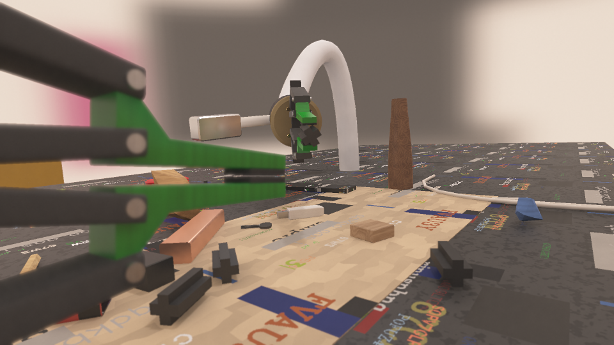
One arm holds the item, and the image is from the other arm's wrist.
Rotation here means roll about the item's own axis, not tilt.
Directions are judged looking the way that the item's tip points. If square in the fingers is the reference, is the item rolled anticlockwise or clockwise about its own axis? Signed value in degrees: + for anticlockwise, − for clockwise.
-30
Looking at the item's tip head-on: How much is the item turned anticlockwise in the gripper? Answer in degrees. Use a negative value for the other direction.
30
